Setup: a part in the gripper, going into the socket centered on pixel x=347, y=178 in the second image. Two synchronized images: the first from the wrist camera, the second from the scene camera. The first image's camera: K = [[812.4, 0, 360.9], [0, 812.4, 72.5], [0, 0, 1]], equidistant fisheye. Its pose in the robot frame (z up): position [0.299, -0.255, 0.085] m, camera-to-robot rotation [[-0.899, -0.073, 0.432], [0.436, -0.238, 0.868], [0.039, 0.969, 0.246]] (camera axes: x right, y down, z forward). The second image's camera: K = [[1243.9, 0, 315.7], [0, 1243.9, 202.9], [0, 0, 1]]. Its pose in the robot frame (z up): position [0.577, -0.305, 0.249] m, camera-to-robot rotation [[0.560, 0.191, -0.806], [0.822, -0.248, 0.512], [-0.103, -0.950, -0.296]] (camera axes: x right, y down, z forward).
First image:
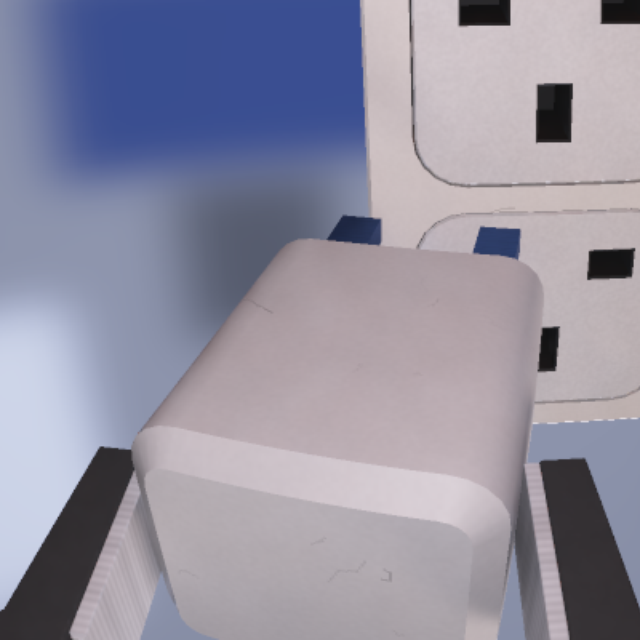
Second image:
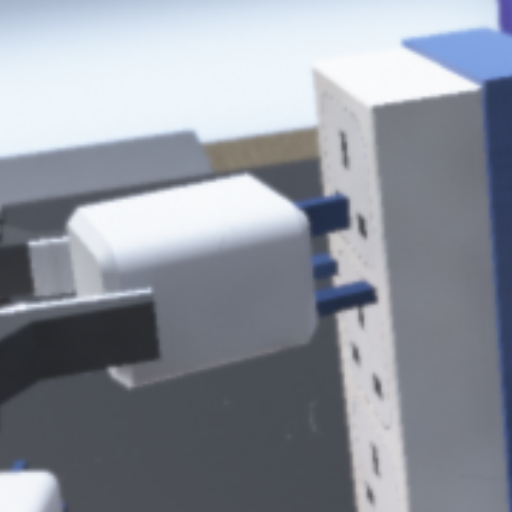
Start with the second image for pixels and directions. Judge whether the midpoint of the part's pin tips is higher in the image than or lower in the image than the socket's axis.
Lower
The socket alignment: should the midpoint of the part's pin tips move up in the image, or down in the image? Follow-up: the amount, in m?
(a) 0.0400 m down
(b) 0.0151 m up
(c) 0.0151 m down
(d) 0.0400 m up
b
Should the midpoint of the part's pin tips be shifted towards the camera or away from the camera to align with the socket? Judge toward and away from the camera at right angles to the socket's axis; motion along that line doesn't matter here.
Away
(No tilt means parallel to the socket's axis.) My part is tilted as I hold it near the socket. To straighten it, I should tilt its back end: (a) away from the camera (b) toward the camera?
a
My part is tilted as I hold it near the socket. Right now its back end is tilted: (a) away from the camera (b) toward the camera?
b
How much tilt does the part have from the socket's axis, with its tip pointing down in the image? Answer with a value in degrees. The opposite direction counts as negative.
-2
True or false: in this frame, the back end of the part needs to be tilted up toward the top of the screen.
True
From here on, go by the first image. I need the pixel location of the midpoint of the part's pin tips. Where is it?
[430, 284]
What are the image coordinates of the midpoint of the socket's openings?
[544, 314]
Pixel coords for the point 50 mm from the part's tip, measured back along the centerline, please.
[345, 499]
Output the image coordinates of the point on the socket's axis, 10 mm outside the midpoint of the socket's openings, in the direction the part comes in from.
[551, 345]
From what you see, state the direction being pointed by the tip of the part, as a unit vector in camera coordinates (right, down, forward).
[0.26, -0.26, 0.93]
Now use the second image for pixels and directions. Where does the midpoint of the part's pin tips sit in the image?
[349, 240]
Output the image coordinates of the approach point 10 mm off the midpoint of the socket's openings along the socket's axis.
[309, 184]
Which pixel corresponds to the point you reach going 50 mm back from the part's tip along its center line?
[150, 284]
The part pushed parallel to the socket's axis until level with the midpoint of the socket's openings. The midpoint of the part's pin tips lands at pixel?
[371, 236]
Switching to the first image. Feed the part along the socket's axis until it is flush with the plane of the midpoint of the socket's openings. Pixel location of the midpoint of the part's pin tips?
[430, 268]
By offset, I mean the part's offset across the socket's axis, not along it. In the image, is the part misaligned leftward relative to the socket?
Yes
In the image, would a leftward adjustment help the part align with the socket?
No
